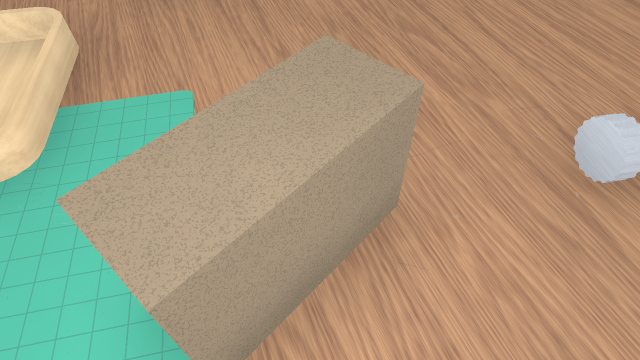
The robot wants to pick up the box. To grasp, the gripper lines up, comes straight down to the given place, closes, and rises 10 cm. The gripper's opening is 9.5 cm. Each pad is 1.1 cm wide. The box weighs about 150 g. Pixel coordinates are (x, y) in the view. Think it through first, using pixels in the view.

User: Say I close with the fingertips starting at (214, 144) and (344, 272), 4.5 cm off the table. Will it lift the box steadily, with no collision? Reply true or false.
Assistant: Way in: clear.
The fingers overlap it by 4.1 cm from their tips.
Width at the pads: 5.5 cm
Once gripped, the pads press on it about 5° from head-on.
Weight: about 150 g
Center of mass: (273, 203), 0.2 cm horizontally from the middle of where it's gripped
The pads can hold that.
Answer: true
